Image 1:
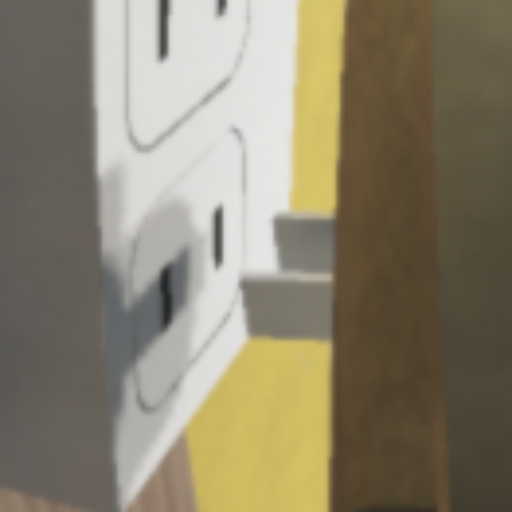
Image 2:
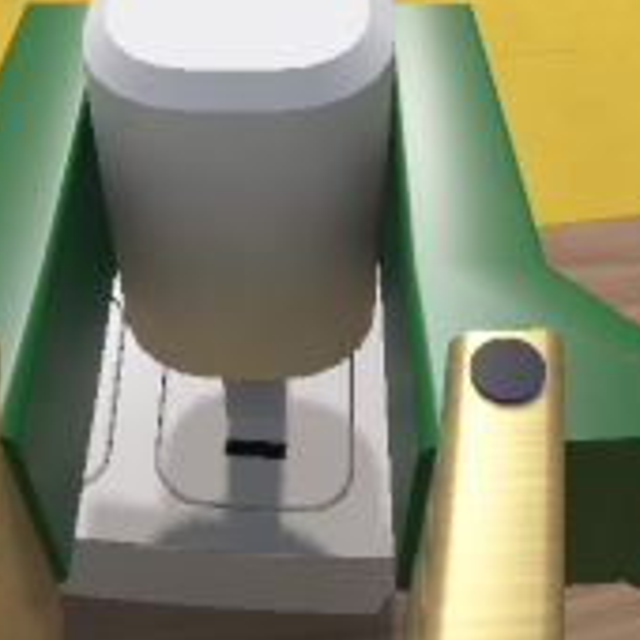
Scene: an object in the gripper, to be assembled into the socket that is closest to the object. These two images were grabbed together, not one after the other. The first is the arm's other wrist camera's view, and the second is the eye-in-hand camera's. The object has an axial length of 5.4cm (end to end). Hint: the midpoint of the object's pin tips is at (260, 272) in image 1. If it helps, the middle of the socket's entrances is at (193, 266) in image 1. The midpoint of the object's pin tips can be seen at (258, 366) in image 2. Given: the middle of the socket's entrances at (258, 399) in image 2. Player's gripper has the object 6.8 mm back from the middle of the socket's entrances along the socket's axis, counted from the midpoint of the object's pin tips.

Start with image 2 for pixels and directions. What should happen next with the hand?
Tilt the object's tail end 6.9° to the right and 6.7° toward the viewer, pivoting on its tip. Shift the object 1 mm to the right and 1 mm toward the viewer. Then guide it straight in.
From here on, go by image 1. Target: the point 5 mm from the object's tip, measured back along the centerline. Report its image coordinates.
(310, 273)
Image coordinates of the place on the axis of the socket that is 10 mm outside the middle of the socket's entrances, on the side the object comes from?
(288, 286)
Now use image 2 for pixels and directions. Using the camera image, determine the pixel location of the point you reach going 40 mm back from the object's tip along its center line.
(246, 92)
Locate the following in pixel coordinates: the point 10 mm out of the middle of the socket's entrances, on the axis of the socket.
(265, 359)
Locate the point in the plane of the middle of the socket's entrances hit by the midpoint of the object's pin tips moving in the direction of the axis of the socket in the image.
(253, 393)
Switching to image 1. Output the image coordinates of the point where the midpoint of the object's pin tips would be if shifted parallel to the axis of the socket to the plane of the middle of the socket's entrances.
(195, 258)
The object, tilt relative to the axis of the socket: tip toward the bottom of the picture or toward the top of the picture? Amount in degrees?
down, 9.1°
